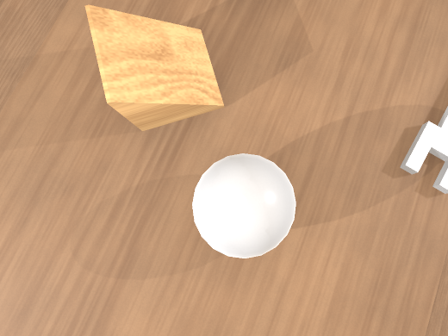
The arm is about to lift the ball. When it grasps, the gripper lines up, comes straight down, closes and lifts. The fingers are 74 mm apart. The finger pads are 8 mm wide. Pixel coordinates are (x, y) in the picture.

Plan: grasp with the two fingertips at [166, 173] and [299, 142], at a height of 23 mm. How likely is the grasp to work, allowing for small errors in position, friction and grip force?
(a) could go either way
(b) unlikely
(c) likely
b
